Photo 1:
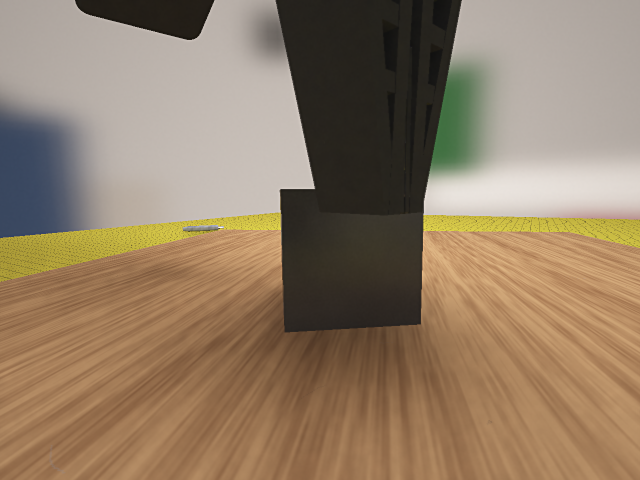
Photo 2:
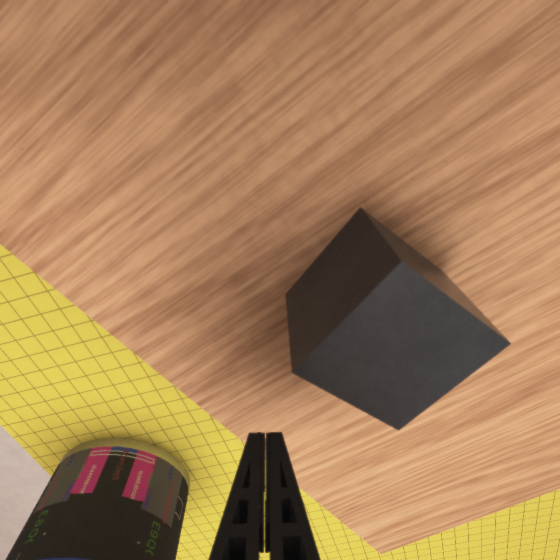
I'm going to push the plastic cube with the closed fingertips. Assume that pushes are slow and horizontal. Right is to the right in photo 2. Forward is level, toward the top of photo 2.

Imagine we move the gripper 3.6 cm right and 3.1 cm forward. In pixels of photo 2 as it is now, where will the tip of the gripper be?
(371, 385)

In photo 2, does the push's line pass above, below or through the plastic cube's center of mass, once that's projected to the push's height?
Below it

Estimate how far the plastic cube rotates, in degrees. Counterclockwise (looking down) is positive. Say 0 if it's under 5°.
14
